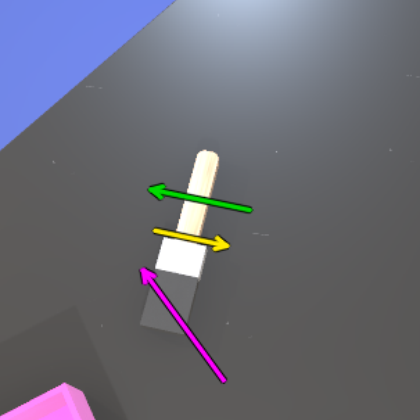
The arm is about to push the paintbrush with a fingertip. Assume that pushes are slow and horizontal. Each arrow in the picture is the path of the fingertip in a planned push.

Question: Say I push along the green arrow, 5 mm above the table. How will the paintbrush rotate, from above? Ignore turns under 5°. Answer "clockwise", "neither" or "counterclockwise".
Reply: counterclockwise

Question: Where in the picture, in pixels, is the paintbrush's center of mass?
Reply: (184, 248)

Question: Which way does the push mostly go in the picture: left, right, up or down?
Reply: left

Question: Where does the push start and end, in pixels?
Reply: From (249, 210) to (151, 189)
